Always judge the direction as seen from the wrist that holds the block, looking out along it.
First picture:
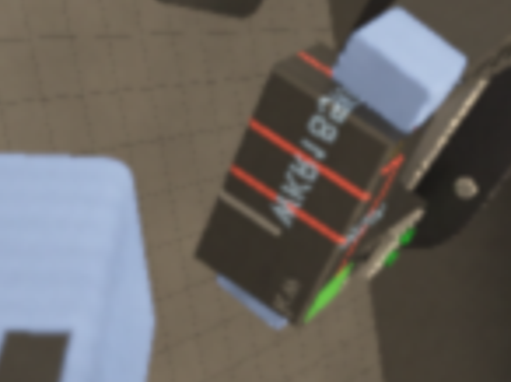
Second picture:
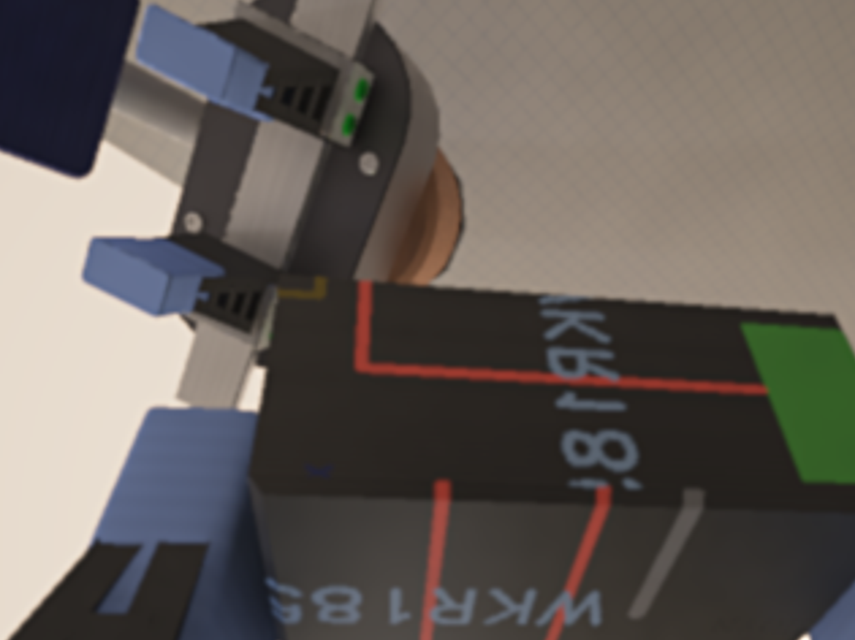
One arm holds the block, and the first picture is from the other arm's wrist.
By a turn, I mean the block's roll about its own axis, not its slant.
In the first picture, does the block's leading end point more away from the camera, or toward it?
toward
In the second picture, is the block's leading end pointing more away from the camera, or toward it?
away
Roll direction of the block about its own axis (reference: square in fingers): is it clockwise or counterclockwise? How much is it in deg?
clockwise, 6 degrees
